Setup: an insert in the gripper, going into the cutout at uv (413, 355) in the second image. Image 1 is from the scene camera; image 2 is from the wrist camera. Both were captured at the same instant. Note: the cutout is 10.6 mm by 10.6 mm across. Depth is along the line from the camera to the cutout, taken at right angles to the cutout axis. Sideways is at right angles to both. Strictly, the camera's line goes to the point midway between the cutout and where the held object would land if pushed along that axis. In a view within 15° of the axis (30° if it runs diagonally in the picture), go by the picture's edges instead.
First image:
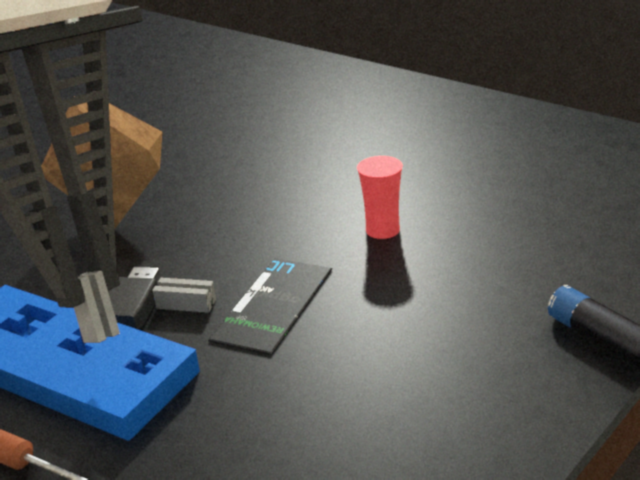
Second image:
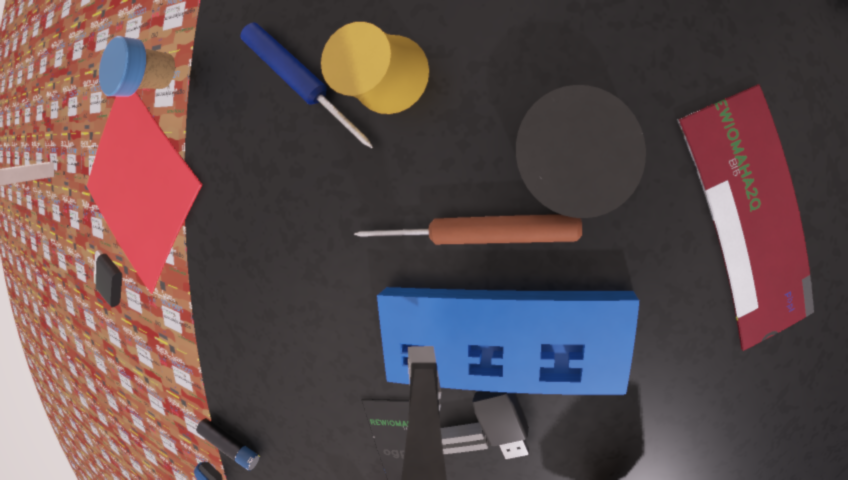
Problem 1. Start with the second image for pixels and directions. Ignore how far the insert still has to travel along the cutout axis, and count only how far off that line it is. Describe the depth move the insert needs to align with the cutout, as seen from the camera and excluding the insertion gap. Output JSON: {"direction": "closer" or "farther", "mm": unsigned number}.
{"direction": "farther", "mm": 12.5}

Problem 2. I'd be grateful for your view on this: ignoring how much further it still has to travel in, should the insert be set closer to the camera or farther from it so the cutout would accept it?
farther

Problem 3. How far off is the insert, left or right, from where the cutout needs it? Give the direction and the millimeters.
2.3 mm right

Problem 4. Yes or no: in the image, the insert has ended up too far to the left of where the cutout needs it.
No

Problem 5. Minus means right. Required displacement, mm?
2.3 mm

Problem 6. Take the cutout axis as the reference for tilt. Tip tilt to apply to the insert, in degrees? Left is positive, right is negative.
-25.1°

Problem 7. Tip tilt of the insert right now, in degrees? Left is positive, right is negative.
+25.1°

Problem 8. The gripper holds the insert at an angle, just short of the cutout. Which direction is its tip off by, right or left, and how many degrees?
Left, 25.1 degrees

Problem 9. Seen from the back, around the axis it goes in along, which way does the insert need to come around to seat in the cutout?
Counterclockwise

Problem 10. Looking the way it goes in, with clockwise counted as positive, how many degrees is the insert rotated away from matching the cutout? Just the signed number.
+6.3

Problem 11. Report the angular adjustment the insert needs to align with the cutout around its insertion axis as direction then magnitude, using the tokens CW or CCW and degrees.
CCW 6.3
